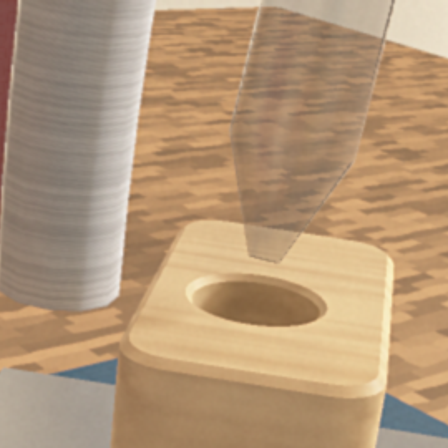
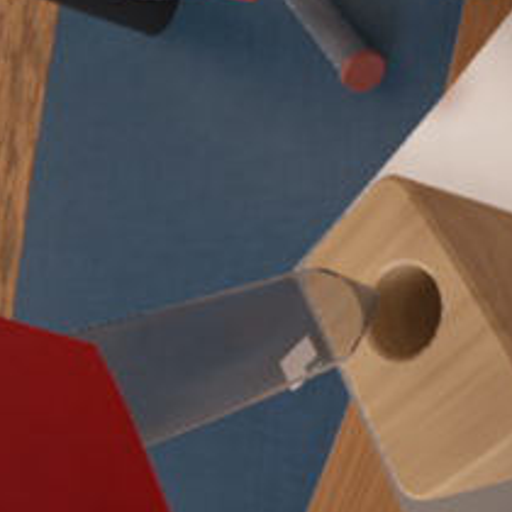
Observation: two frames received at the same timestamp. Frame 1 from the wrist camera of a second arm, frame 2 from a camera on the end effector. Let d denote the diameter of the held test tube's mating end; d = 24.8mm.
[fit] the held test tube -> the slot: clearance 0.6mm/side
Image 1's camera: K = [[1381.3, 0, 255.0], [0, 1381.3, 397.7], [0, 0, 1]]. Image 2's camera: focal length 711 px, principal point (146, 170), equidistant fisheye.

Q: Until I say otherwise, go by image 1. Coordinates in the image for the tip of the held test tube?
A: (263, 259)
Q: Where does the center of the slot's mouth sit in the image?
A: (256, 298)
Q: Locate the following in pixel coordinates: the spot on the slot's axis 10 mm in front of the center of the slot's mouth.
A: (263, 251)
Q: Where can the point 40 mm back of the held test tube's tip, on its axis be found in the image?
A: (314, 54)
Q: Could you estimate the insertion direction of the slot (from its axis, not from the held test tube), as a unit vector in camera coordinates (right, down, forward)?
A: [-0.12, 0.90, 0.42]
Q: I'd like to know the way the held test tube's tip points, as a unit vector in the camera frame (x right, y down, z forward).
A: [-0.24, 0.96, 0.14]
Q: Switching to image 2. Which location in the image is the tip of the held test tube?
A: (370, 297)
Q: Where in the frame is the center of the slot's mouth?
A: (400, 310)
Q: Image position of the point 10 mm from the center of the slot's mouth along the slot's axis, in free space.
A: (377, 308)
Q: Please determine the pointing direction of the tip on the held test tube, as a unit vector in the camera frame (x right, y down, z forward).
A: [0.78, -0.08, 0.63]
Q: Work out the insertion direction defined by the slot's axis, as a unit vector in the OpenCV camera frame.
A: [0.84, 0.20, 0.50]
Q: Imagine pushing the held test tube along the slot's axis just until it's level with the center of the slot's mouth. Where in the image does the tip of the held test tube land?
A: (393, 300)
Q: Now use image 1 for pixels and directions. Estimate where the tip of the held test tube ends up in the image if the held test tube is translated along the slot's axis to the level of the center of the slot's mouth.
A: (257, 306)
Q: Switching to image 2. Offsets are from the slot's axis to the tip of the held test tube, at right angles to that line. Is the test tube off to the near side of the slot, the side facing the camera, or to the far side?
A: far
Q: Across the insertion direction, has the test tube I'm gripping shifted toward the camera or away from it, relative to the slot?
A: It has shifted away from the camera.
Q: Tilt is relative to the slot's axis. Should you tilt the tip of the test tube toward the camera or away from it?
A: toward
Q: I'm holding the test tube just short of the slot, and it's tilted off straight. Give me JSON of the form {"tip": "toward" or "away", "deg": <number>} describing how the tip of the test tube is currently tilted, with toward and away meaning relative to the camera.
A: {"tip": "away", "deg": 8}
